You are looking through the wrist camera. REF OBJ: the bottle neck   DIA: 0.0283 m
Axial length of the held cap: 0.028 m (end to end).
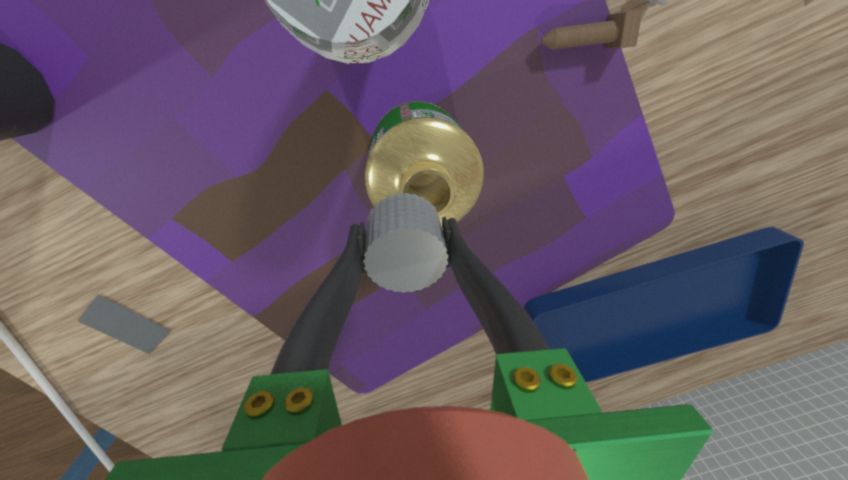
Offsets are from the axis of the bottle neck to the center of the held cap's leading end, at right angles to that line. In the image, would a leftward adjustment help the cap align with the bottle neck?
No

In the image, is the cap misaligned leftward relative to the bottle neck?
Yes

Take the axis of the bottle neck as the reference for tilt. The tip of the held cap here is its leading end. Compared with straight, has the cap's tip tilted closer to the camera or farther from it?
Closer to the camera.

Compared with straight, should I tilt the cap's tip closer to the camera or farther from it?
Farther from the camera.

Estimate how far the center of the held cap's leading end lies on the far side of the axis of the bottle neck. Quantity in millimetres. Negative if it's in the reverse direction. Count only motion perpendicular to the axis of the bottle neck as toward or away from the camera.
5.5

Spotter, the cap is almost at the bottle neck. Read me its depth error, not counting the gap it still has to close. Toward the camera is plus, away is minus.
-5.5 mm

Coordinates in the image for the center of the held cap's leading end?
(403, 225)

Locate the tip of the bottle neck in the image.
(428, 194)

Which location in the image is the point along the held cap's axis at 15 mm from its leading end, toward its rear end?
(405, 244)

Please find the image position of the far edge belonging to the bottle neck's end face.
(432, 217)

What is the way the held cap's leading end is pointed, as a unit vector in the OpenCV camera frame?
[-0.09, -0.60, 0.80]

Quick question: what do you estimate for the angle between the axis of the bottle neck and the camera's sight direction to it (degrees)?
22 degrees

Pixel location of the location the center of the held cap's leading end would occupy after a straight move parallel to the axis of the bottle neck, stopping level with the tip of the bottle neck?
(402, 208)

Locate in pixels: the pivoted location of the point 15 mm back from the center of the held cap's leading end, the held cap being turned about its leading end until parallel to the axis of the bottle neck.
(404, 240)
